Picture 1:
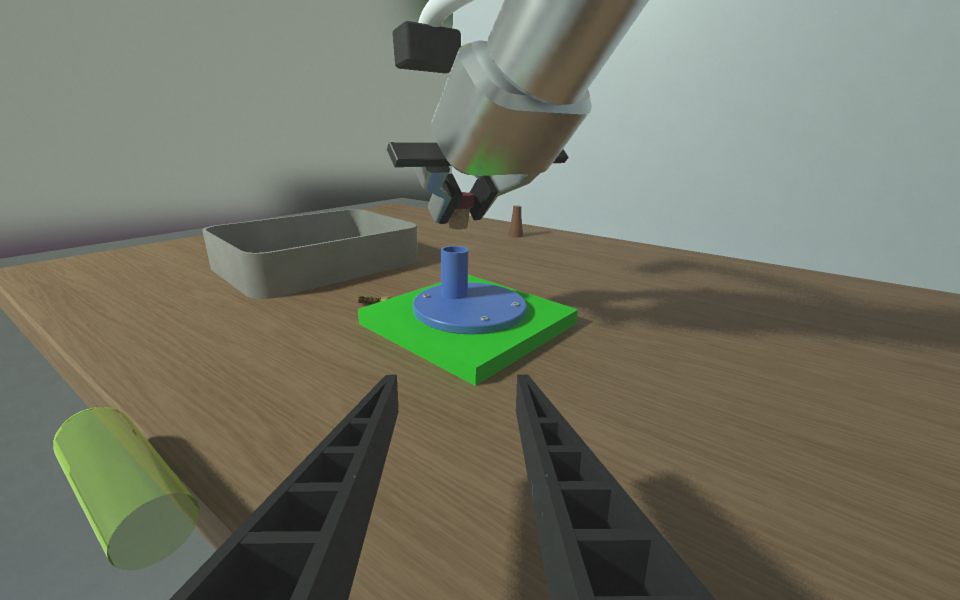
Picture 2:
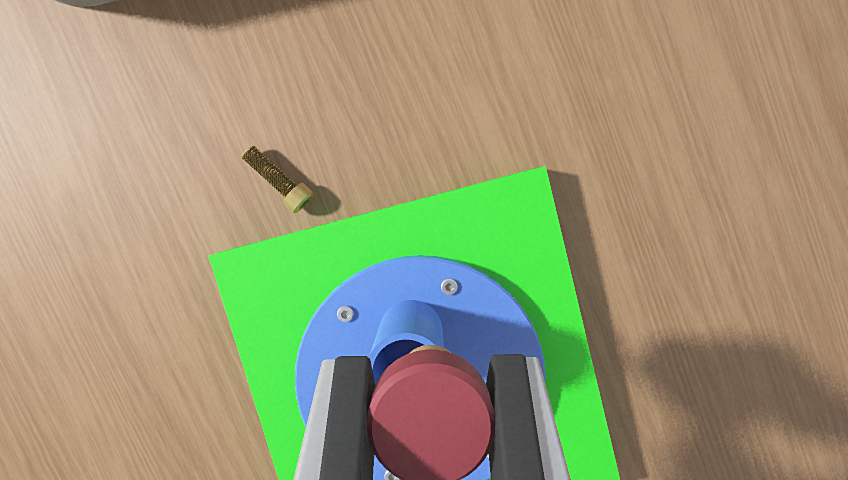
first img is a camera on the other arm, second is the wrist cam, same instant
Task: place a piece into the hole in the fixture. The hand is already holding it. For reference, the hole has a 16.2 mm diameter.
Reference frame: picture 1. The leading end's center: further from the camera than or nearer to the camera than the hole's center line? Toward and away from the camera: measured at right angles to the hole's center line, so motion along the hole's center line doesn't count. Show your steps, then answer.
Picture 1: leading end at [458, 227], hole at [454, 249]
Picture 2: leading end at [430, 374], hole at [406, 372]
Let g be the gap along the axis, d the offset away from picture 1's camera, and s the offset to the right in picture 1
s ≈ 2.4 mm
In picture 1 it looks 15.5 mm out along the axis: 0.96 g + 0.27 d = 15.5
In picture 2 it looks -0.1 mm out along the axis: 0.37 g - 0.85 d + 0.38 s = -0.1
Solving: g = 14.1 mm, d = 7.3 mm
=> Further

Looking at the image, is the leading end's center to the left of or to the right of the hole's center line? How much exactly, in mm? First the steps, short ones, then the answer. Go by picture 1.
Leading end at [458, 227], hole at [454, 249]
Gap along the axis ≈ 14.0 mm
Pushed straight in, it lands at [458, 246]
Its miss has a component of 3.4 px to the right
Scale that way ≈ 1.42 px/mm
Offset = 3.4 / 1.42 = 2.4 mm
=> 2.4 mm right
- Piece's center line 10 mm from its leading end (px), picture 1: [458, 213]
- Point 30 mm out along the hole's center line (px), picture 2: [398, 436]
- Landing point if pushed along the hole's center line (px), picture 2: [430, 351]

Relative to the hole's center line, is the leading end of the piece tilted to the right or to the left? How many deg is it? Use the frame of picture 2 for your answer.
0 degrees

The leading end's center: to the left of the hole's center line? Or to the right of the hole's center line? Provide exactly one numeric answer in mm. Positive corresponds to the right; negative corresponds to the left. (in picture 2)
5.5

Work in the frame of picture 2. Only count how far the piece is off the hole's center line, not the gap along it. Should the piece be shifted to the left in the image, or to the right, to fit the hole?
It should be shifted to the left.
